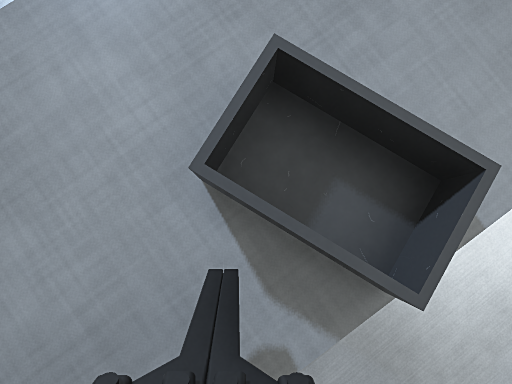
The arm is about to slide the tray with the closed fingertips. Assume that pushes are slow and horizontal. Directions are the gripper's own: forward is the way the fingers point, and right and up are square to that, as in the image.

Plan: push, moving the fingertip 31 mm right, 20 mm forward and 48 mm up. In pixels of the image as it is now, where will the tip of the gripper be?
(307, 152)

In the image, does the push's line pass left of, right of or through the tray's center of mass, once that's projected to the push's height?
Left of it

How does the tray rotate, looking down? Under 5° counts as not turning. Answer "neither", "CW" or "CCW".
CW

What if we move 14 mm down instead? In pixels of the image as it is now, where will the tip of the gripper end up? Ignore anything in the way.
(224, 322)

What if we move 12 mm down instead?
(224, 317)

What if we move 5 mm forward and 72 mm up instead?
(221, 85)

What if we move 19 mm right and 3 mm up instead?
(274, 282)
